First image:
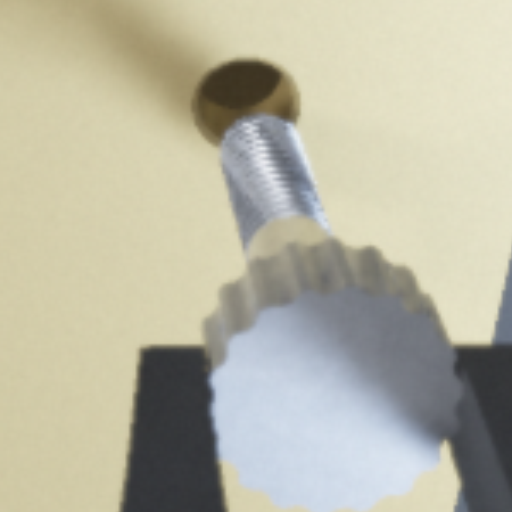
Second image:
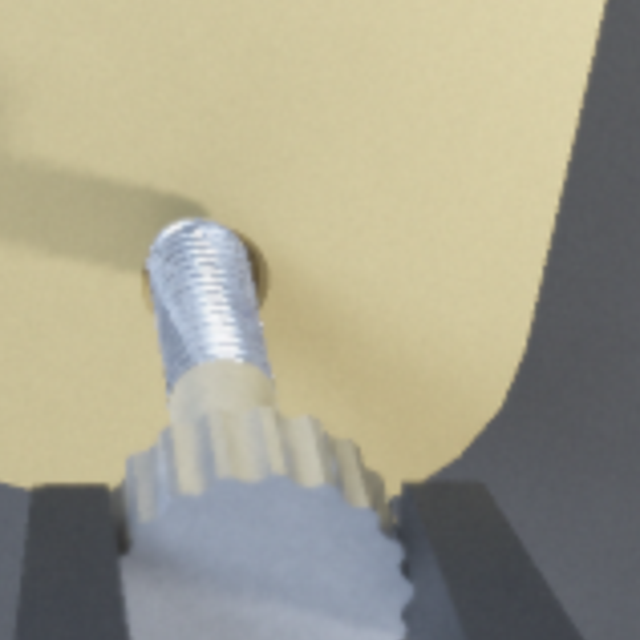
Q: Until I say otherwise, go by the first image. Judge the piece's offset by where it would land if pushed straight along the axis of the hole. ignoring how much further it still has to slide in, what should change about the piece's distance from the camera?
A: make it closer
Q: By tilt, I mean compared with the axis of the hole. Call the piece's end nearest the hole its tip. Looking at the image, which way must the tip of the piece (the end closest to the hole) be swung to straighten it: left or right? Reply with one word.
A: right
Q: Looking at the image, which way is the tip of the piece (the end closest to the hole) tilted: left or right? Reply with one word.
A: left
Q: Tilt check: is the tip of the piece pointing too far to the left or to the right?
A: left
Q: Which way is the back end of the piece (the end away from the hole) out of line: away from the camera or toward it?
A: Toward it
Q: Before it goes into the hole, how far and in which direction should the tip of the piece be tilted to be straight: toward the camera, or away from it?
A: 2° toward the camera
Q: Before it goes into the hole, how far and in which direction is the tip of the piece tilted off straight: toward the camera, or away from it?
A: 2° away from the camera
